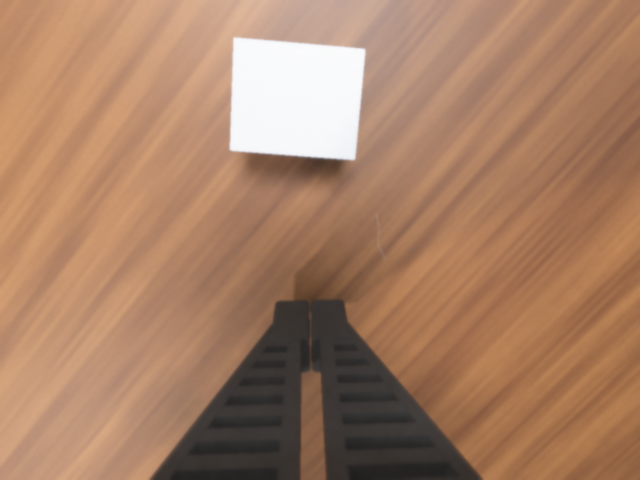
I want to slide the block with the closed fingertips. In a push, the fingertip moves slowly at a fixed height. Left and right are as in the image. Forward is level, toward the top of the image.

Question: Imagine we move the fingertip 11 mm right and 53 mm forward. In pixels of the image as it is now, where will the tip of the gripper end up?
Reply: (347, 143)

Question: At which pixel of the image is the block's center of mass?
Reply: (297, 104)

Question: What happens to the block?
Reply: It slides, and turns counterclockwise by about 15° (seen from above).

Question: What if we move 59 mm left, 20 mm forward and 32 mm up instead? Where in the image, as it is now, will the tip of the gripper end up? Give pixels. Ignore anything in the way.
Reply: (56, 292)
